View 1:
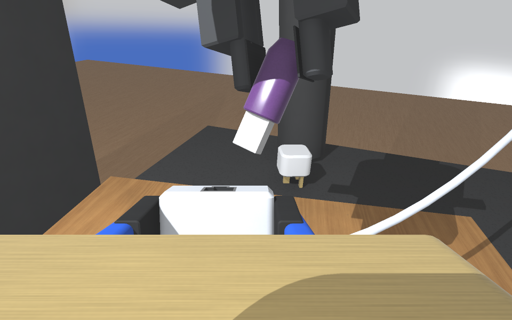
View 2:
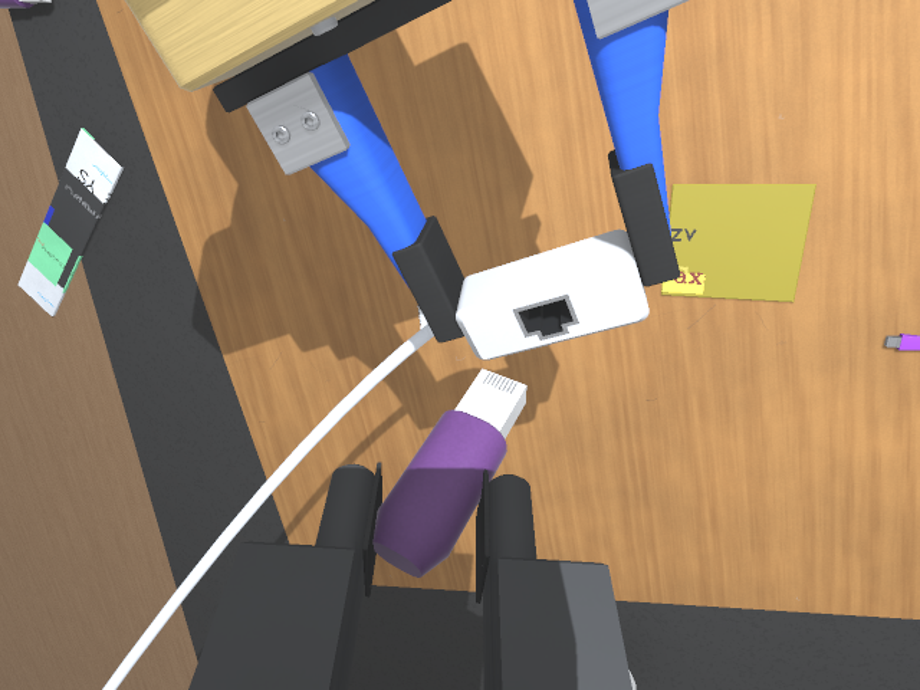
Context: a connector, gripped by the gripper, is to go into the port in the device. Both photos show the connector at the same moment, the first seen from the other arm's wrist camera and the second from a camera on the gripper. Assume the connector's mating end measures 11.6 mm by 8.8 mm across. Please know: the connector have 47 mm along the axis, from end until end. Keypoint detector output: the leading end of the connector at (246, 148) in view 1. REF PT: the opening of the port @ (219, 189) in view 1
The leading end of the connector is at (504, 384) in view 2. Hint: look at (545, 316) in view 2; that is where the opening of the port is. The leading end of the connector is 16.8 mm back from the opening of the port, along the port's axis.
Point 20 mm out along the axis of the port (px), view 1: (218, 141)
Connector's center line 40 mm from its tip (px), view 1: (284, 61)
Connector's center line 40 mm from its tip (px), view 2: (416, 527)
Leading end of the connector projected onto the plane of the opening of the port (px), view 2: (509, 340)
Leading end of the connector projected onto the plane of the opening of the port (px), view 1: (246, 187)

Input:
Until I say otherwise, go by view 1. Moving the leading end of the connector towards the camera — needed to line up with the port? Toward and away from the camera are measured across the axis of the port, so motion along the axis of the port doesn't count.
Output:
Yes

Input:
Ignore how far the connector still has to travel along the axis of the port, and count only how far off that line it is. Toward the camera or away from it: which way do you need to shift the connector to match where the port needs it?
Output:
Toward

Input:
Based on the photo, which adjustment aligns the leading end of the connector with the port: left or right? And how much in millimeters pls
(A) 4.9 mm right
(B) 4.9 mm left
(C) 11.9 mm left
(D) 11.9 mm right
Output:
C

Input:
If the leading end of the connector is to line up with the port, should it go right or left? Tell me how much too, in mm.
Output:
Left, 11.9 mm

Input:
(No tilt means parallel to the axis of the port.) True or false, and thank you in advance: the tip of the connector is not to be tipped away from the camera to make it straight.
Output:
True

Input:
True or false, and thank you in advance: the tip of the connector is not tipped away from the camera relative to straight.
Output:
False

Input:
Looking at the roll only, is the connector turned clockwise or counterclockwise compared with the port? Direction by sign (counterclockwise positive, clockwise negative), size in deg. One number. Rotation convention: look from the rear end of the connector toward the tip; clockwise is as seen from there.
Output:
-23

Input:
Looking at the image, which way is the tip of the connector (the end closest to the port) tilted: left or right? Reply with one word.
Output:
left
